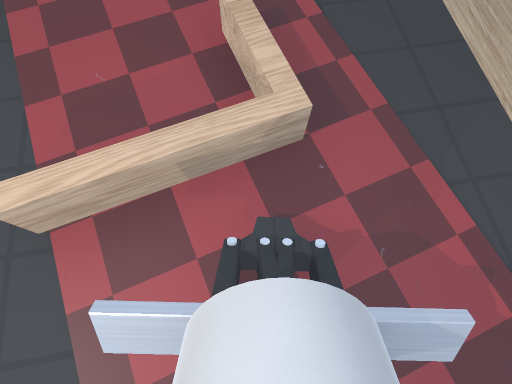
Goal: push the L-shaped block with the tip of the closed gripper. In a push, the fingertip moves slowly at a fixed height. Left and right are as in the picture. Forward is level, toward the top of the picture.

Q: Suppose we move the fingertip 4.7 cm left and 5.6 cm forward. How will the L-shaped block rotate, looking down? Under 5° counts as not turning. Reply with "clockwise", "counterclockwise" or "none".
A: clockwise
